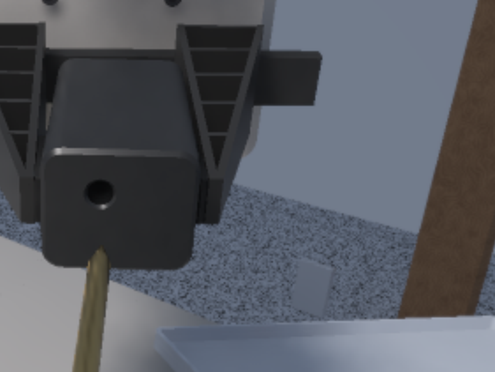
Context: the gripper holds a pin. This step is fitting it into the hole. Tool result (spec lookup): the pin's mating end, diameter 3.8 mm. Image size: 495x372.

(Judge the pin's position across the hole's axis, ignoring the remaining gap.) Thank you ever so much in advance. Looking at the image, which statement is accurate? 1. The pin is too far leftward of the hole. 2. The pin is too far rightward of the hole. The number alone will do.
2
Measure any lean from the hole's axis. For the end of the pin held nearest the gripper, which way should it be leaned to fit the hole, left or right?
right
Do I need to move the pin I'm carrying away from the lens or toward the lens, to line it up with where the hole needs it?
I need to move it away from the lens.
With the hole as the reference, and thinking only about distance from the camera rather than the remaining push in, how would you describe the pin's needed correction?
Further from the camera
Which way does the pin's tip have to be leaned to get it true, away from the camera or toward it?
Away
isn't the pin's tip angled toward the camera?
yes
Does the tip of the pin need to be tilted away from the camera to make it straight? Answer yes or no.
yes
